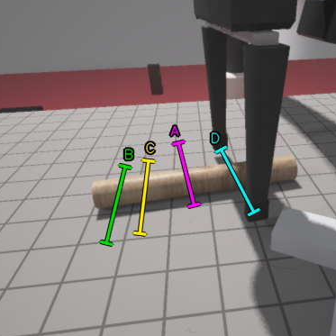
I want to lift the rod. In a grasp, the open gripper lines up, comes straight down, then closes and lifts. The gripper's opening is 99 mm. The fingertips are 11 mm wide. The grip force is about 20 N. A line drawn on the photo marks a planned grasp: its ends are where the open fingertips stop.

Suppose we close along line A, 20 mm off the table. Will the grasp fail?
Yes
